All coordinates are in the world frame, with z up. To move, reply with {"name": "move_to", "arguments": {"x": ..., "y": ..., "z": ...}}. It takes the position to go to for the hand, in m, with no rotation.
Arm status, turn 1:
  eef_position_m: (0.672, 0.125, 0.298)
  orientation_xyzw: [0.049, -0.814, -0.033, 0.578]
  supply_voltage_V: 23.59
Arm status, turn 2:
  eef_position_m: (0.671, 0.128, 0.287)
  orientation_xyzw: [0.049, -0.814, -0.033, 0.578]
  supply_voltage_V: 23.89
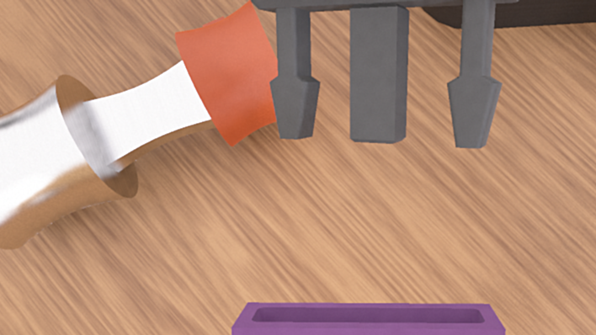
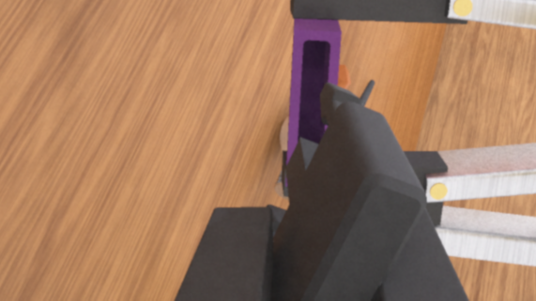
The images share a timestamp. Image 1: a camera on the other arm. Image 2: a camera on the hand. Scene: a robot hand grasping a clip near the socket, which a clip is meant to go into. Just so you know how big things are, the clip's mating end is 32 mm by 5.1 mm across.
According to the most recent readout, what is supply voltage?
23.89 V
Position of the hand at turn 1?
(0.672, 0.125, 0.298)
